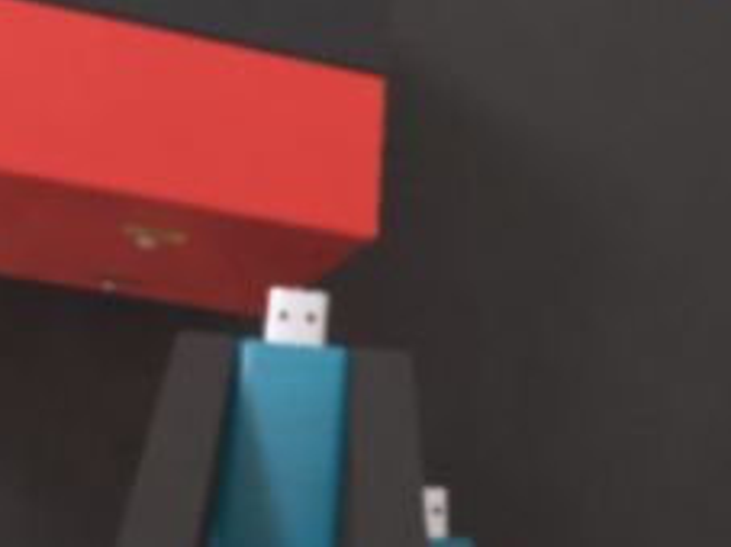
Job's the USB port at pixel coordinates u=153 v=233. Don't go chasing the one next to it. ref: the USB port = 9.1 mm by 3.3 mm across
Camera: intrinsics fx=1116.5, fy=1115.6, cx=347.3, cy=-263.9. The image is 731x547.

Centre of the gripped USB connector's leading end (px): [299, 291]
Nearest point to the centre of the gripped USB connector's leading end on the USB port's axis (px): [145, 282]
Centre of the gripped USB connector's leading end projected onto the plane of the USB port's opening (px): [303, 242]

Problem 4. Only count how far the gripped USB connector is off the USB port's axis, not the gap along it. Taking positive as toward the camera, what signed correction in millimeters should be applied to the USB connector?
-3.7 mm

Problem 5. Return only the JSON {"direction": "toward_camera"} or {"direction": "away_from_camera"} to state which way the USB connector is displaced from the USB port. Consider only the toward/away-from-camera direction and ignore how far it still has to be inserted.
{"direction": "toward_camera"}
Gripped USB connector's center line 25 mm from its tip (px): [278, 516]

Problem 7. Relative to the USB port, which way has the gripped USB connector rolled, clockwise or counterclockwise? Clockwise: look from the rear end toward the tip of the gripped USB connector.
Counterclockwise

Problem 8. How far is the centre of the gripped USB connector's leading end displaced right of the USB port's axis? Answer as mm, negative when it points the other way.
20.9

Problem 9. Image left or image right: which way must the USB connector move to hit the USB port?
Image left
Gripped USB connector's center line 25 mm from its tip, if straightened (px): [278, 516]

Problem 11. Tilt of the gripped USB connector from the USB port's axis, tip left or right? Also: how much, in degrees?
0.0 deg
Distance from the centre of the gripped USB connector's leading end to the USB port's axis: 21.2 mm
